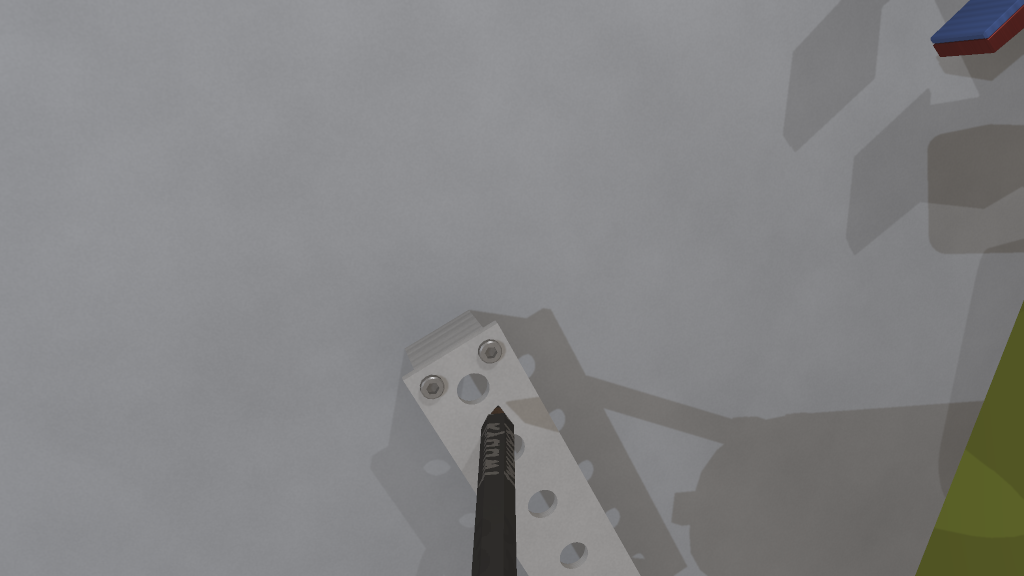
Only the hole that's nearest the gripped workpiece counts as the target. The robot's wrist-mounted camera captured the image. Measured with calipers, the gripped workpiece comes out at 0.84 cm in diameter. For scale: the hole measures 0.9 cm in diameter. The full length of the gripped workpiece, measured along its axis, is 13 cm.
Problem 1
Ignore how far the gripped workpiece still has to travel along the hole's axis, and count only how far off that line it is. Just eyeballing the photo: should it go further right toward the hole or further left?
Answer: It should go further left.
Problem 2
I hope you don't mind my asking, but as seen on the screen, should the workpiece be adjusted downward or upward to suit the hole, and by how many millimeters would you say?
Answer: Upward, 4.3 mm
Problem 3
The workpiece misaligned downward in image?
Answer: Yes
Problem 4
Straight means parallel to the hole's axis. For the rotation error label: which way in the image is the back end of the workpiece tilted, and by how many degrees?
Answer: Left, 16°
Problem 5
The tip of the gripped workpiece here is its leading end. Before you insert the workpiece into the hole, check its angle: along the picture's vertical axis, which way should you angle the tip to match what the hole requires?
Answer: Down
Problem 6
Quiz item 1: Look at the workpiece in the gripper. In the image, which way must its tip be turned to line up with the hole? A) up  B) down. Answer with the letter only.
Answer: B
